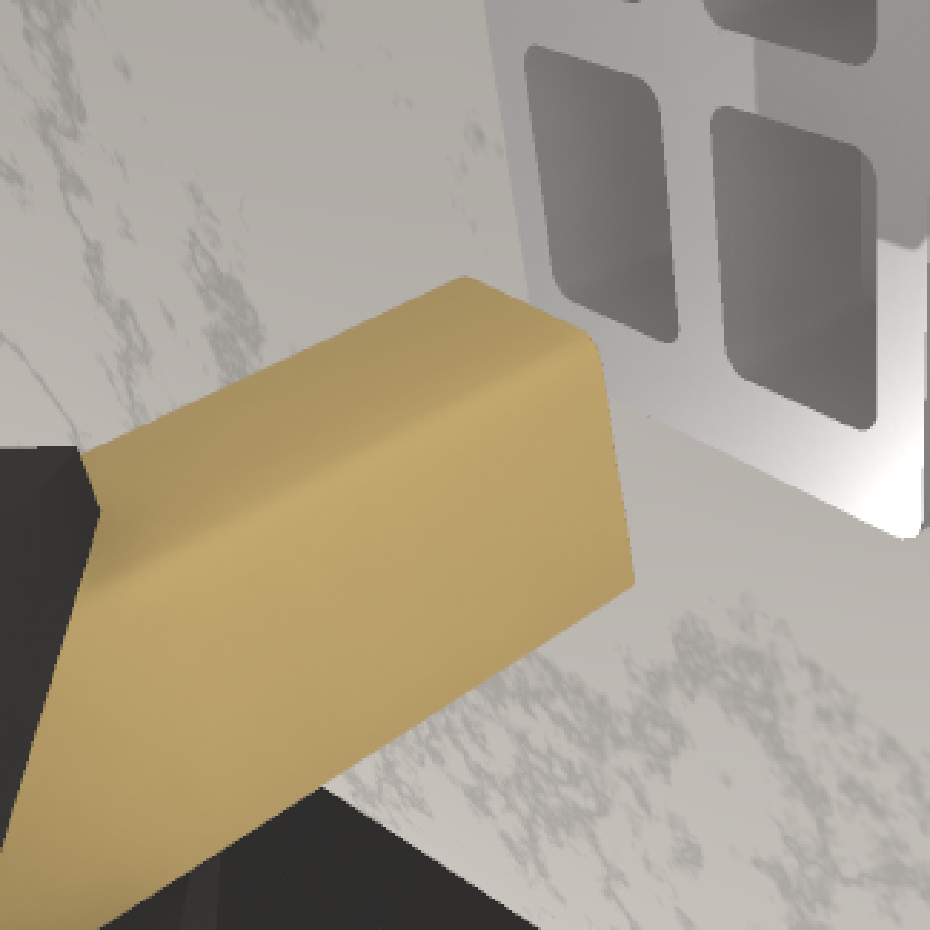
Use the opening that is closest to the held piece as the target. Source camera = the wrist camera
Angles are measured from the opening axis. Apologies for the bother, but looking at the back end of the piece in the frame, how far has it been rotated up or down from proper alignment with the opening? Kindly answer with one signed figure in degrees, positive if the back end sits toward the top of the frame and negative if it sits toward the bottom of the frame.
-2°

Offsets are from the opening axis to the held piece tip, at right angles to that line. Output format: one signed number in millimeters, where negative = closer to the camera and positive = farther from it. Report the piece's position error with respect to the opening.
8.2

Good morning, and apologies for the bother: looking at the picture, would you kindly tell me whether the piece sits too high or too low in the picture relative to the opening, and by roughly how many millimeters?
Too low, by 3.1 mm
